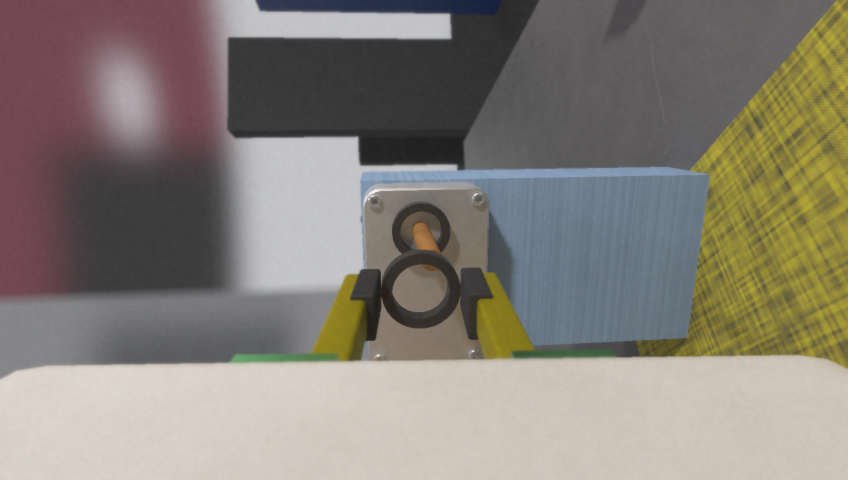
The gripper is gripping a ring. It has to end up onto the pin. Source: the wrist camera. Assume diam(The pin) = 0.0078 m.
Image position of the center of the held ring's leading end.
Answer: [419, 286]
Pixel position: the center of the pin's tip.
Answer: [432, 260]
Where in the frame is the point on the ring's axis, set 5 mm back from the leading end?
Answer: [421, 291]
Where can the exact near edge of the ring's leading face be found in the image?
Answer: [408, 251]
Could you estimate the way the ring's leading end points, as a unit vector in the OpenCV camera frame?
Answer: [-0.10, -0.25, 0.96]
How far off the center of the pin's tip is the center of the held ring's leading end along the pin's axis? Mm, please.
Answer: 10.2 mm
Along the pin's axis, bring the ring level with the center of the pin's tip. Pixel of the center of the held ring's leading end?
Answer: [417, 276]
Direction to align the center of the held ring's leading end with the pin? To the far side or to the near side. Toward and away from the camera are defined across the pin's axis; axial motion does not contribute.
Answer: Near side
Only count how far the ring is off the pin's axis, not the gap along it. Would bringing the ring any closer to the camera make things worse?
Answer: No
